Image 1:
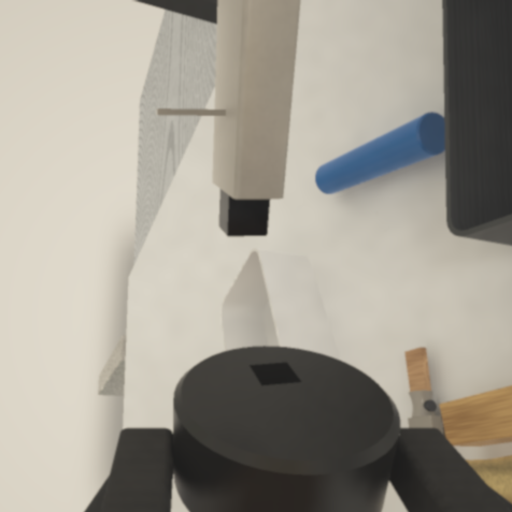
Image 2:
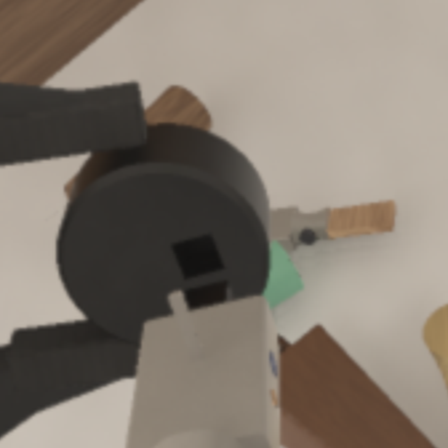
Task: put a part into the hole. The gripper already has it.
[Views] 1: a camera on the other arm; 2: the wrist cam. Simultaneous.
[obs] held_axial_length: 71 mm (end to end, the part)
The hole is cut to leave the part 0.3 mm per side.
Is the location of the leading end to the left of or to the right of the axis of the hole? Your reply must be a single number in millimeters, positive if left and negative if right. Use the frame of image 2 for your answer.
-2.8

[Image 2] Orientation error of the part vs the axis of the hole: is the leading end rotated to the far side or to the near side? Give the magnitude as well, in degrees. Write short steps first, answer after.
Leading end at (212, 302)
20 mm back along its center line: (206, 392)
If it were straight, that would be at (206, 392)
The difference has a component of 0.0 px to the far side
At about 6.54 px/mm, that's 0.0 / 6.54 = 0.0 mm
Its back end leans asin(0.0 / 20) = 0° that way
=> 0°

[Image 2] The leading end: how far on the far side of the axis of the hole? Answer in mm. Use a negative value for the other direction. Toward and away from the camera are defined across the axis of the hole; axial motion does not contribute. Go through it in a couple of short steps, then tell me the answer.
Image 2: leading end at (212, 302), hole at (197, 256)
Image 1: leading end at (242, 231), hole at (274, 373)
Let g be the gap along the axis, d the offset away from image 2's camera, and s the offset to the right in image 2
s ≈ 2.8 mm
In image 2 it looks 6.2 mm out along the axis: 0.53 g + 0.85 d - 0.01 s = 6.2
In image 1 it looks 22.0 mm out along the axis: 0.87 g - 0.01 d + 0.49 s = 22.0
Solving: g = 23.6 mm, d = -7.4 mm
=> -7.4

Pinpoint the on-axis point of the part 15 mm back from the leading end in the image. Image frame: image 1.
(247, 132)

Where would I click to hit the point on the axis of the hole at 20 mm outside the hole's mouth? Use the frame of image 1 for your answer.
(285, 261)

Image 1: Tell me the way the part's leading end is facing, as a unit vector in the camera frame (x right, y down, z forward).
[-0.01, 0.92, 0.40]

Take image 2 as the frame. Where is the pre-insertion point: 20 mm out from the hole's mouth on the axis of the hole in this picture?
(190, 329)

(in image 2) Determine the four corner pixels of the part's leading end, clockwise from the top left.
(184, 288), (227, 278), (240, 316), (197, 326)

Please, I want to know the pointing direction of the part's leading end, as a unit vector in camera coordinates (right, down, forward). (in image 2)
[0.06, -0.36, 0.93]

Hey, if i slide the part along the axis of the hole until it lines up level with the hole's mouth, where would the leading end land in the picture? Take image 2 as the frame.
(218, 219)

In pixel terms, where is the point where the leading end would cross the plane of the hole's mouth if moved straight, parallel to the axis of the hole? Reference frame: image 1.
(235, 360)
